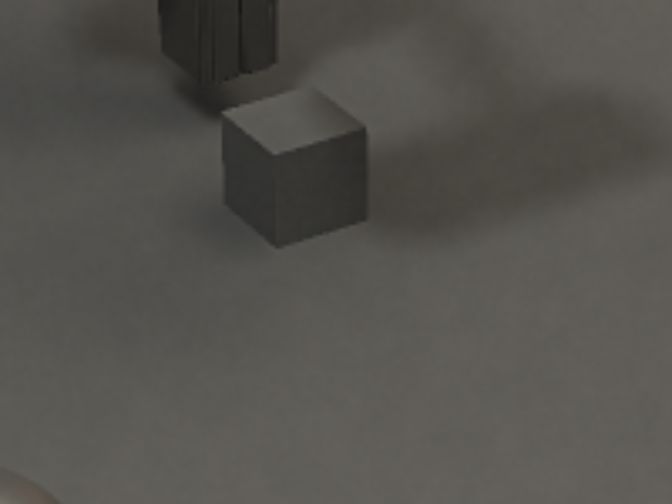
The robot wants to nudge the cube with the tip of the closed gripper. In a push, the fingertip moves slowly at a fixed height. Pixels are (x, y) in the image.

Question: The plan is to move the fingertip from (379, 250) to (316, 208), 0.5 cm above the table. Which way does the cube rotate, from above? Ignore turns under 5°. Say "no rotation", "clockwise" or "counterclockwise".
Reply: no rotation
